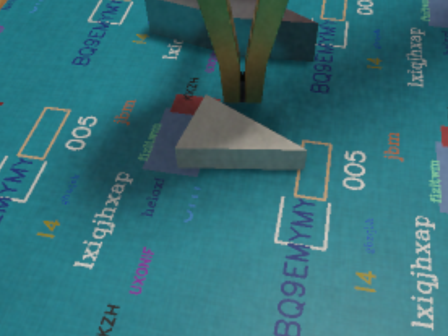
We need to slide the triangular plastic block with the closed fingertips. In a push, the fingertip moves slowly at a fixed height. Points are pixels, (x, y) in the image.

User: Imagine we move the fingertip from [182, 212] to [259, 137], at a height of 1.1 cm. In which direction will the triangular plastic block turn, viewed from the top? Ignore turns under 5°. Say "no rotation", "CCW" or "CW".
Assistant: CCW
